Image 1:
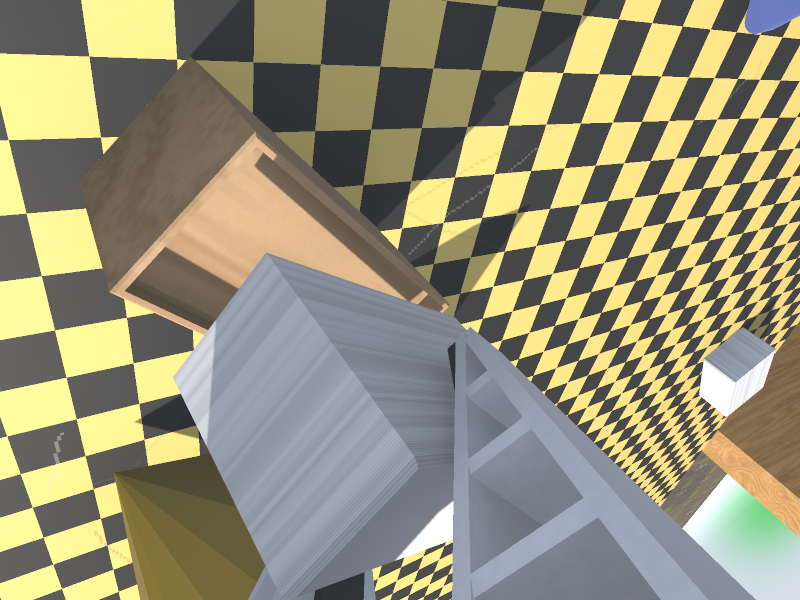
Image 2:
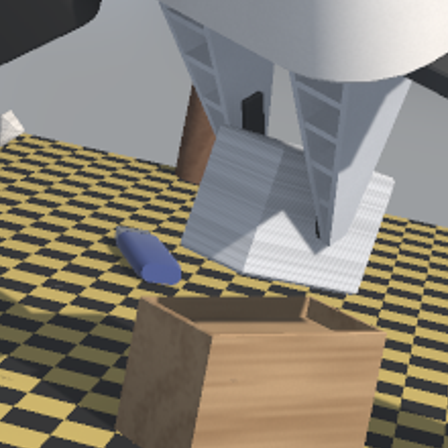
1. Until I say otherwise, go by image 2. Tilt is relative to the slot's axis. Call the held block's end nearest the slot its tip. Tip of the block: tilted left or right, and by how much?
Left by 8°
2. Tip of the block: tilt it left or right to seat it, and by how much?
Right by 8°
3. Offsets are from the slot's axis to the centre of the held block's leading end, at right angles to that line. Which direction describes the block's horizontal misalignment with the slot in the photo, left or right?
Left
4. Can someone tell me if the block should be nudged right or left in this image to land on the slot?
It should be nudged right.
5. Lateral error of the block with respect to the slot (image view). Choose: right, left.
Left
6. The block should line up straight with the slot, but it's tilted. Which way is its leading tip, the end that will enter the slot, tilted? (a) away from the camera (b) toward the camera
b
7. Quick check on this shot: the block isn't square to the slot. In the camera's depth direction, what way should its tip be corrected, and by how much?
Away from the camera, 6°
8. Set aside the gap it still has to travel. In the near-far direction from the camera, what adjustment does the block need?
Move it farther from the camera.
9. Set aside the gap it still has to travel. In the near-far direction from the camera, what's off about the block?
It's too near the camera.
